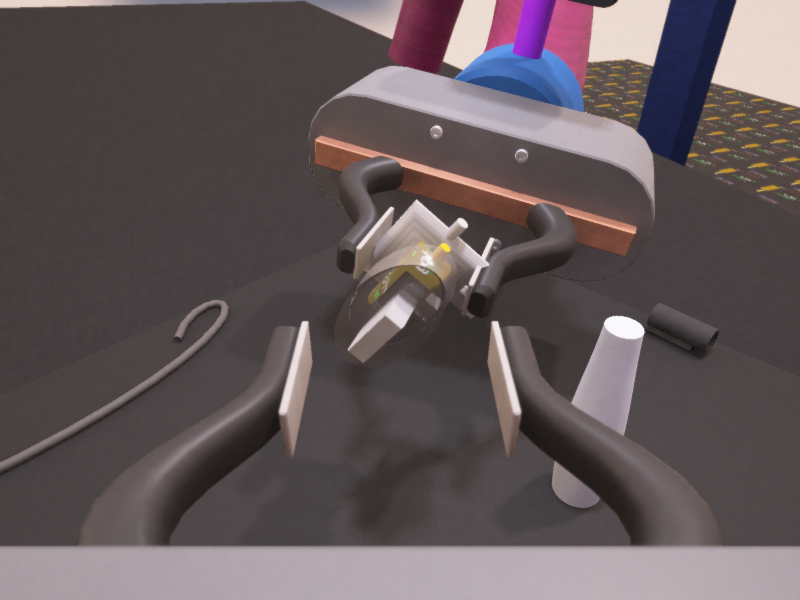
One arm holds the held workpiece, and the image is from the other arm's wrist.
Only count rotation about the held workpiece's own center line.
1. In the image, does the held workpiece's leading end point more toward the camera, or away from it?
toward

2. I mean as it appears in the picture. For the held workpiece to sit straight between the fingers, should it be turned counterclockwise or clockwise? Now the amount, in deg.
counterclockwise, 28°
